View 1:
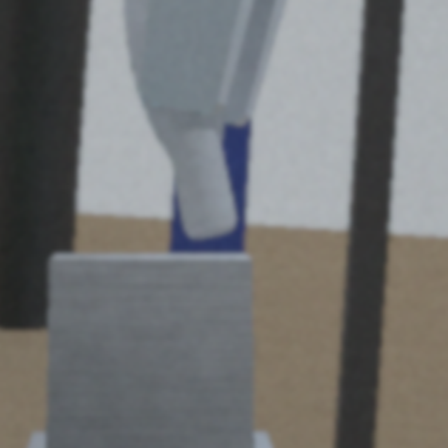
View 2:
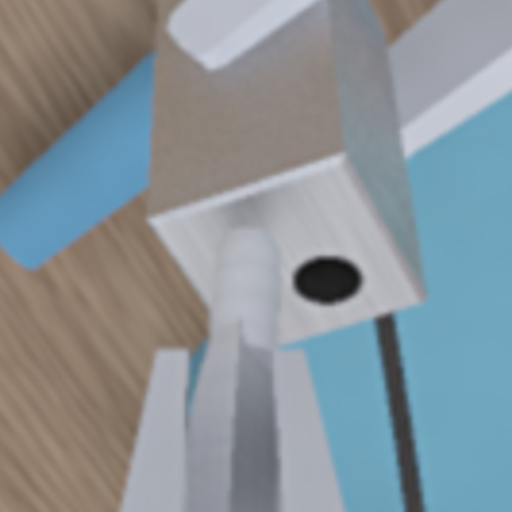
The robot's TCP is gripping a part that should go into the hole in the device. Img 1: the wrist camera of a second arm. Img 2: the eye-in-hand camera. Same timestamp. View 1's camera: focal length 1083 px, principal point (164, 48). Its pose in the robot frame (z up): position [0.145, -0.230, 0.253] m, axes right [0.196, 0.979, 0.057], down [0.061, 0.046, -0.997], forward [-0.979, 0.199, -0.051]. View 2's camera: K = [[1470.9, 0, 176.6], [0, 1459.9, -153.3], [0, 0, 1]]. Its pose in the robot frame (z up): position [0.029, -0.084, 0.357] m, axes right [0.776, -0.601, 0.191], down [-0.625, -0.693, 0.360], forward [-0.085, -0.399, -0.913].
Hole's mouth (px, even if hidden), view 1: (120, 255)
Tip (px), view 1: (212, 232)
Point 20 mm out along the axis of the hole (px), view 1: (122, 115)
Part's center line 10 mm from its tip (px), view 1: (198, 167)
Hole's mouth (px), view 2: (327, 280)
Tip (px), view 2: (248, 242)
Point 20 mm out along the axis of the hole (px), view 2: (339, 417)
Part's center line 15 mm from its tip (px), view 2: (242, 363)
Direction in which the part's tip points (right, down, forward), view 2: [0.07, -0.70, 0.71]
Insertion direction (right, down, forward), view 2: [0.02, -0.51, 0.86]
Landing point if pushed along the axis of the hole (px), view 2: (247, 220)
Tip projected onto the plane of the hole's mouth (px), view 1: (212, 256)

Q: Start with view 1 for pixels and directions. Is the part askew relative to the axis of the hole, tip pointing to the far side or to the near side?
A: Near side

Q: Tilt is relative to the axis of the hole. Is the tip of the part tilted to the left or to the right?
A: The tip is tilted to the right.

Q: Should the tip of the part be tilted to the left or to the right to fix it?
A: The tip should be tilted to the left.

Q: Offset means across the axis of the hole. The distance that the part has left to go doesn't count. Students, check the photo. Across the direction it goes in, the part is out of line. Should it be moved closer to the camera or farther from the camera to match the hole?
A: Closer

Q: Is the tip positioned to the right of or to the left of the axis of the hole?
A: Right

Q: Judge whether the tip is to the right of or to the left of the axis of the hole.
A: Right

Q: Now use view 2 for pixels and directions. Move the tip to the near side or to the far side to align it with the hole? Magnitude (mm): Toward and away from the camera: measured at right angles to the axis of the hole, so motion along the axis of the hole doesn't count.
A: 10.7 mm to the far side
